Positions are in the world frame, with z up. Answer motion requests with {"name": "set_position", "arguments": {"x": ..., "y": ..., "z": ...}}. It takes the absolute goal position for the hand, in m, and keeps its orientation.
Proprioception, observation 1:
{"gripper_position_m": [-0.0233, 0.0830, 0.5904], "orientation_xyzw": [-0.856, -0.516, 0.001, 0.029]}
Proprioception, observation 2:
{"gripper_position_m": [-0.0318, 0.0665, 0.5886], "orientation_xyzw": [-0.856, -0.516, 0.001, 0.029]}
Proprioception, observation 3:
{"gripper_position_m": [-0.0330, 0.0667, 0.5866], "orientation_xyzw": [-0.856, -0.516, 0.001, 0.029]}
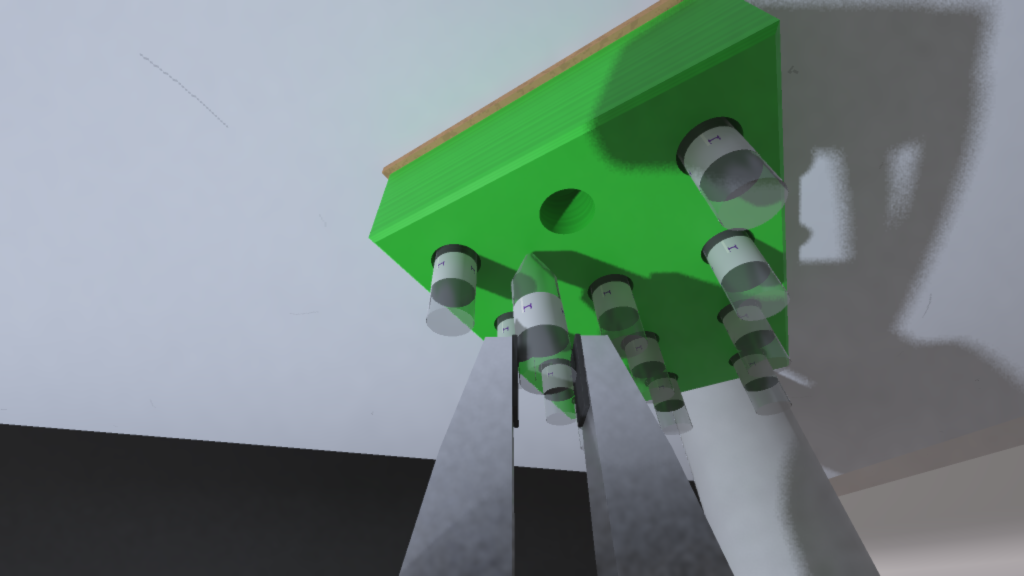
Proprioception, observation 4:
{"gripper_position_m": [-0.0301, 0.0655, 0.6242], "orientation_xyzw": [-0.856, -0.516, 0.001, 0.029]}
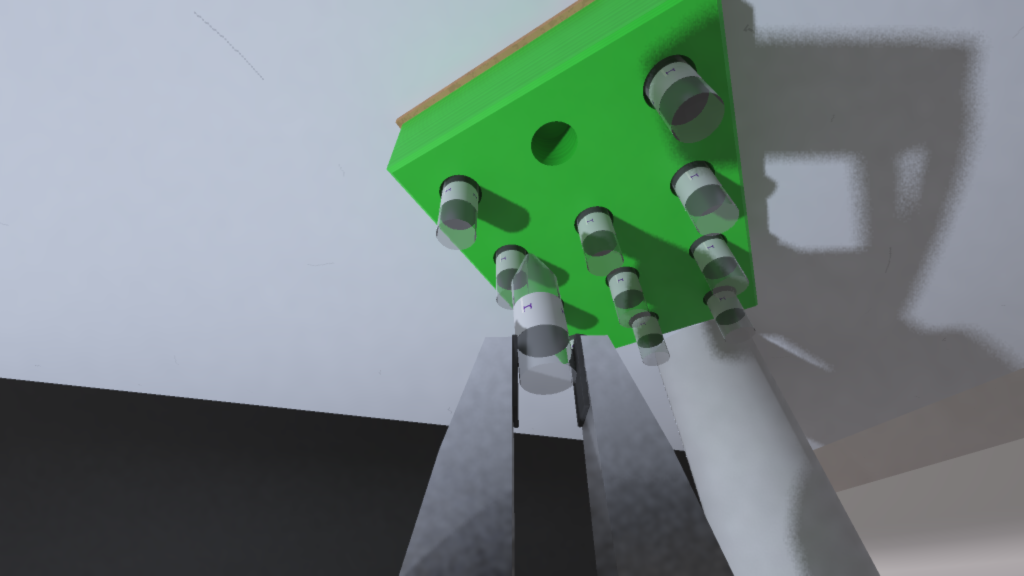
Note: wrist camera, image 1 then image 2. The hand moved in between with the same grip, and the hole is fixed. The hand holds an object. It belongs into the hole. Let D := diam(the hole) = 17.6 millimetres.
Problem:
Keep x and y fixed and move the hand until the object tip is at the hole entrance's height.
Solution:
{"name": "set_position", "arguments": {"x": -0.0301, "y": 0.0655, "z": 0.5840}}
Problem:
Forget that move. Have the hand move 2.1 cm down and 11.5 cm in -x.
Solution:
{"name": "set_position", "arguments": {"x": -0.1451, "y": 0.0655, "z": 0.6032}}
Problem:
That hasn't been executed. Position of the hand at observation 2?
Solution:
[-0.0318, 0.0665, 0.5886]
